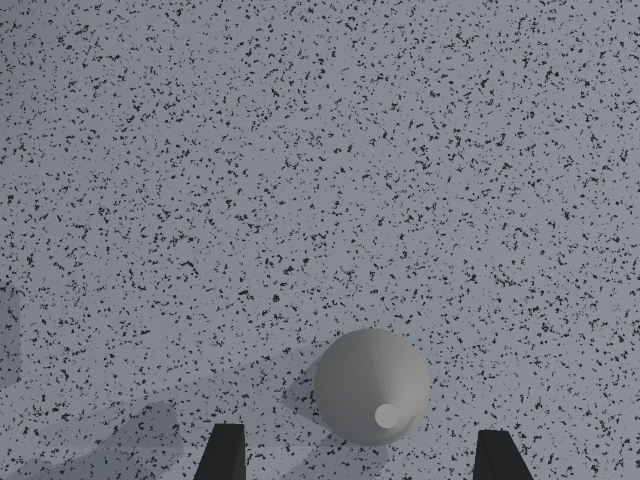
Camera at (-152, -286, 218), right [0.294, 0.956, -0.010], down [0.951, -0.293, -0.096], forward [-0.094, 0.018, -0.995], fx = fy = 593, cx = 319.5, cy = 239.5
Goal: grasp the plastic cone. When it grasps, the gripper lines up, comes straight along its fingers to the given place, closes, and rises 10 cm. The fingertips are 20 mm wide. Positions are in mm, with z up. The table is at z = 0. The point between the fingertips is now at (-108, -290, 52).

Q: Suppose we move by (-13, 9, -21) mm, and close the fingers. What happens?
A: It's held firmly, and lifts cleanly.

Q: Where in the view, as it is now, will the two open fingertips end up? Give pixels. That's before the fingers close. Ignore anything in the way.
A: (272, 387) and (473, 392)

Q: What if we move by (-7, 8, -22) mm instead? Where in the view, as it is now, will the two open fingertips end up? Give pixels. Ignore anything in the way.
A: (274, 404) and (475, 409)
